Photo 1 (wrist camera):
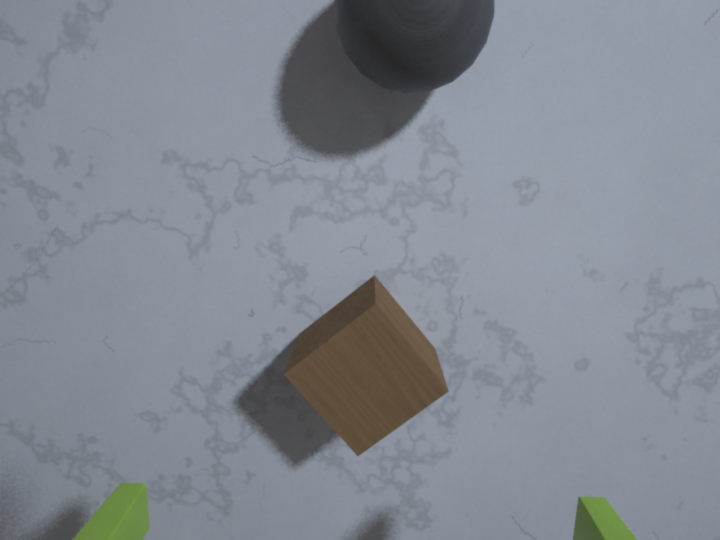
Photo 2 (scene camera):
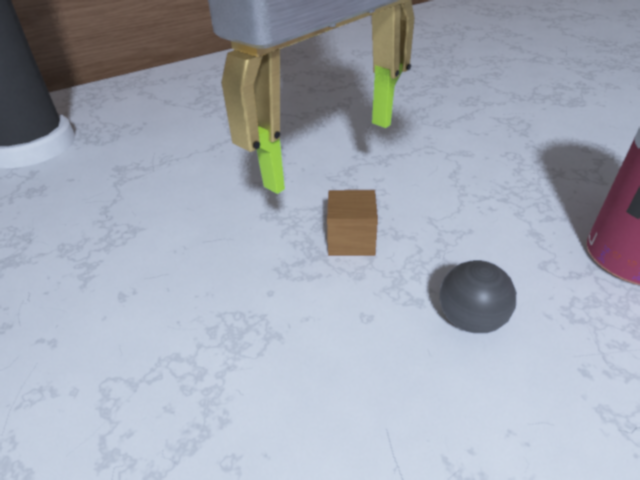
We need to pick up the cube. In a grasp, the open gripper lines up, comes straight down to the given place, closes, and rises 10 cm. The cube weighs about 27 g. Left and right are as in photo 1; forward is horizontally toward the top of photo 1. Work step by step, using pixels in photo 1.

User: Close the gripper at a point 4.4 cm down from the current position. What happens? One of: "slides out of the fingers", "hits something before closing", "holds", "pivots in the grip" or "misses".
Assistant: Open fingertips: (201, 418) and (525, 427)
Their height above the table: 2.7 cm
Way in: clear.
The fingers overlap it by 0.9 cm from their tips.
They meet a corner or a slope.
That's too steep for friction to hold.
Answer: slides out of the fingers
